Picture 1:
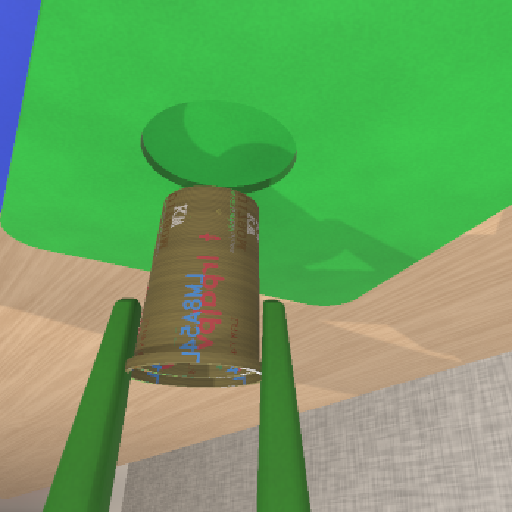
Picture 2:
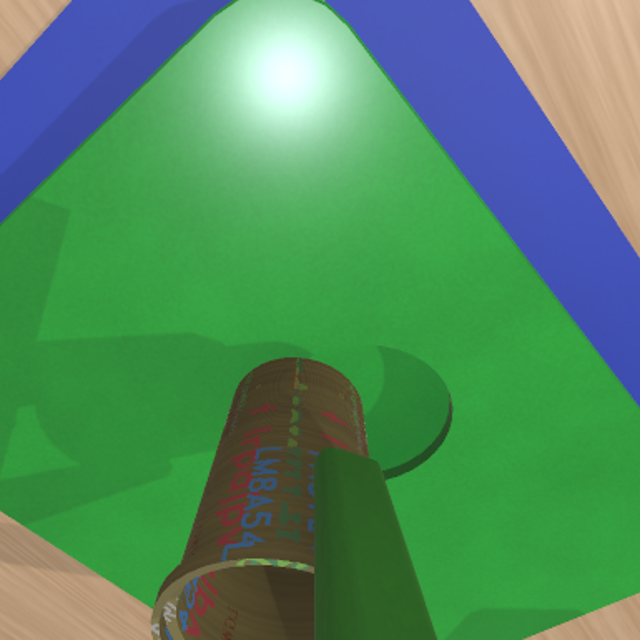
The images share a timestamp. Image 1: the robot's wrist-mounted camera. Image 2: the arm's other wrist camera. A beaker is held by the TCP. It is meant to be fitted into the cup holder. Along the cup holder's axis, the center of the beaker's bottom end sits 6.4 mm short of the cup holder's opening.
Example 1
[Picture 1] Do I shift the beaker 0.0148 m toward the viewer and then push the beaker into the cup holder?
No. Swing the beaker's back end 5° toward the viewer, pivoting on its leading end. Then make that move, and push it straight in.

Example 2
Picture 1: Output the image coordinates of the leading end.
(211, 208)

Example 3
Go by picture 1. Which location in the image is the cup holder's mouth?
(219, 152)

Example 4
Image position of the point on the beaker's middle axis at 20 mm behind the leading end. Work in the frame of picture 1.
(204, 286)

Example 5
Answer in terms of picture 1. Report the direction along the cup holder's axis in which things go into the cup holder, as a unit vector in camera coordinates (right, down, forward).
[0.00, -0.81, 0.59]

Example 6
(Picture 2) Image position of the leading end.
(297, 411)

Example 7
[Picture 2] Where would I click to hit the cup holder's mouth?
(359, 419)

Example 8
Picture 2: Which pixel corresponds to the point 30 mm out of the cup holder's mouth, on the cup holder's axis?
(382, 568)

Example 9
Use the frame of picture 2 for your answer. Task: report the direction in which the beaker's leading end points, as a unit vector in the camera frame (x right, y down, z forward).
[0.10, -0.41, 0.91]

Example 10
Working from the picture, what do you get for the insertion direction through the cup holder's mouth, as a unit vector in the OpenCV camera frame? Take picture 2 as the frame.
[0.02, -0.44, 0.90]

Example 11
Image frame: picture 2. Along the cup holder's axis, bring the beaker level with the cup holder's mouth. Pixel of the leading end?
(296, 386)

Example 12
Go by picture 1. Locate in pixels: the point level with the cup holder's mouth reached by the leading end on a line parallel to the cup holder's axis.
(213, 187)

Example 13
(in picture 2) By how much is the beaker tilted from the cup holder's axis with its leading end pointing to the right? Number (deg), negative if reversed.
4

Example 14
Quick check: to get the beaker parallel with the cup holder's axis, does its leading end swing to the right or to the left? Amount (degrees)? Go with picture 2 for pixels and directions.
4° left

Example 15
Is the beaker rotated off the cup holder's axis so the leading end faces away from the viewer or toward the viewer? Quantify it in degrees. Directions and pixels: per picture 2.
3° away

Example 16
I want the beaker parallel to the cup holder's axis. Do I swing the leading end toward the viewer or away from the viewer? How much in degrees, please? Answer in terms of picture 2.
3° toward

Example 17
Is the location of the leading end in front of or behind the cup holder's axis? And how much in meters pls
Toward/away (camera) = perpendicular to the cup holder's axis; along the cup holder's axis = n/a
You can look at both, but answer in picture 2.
0.0094 m in front

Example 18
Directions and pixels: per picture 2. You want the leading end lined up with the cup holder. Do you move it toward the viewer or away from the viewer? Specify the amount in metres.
0.0094 m away
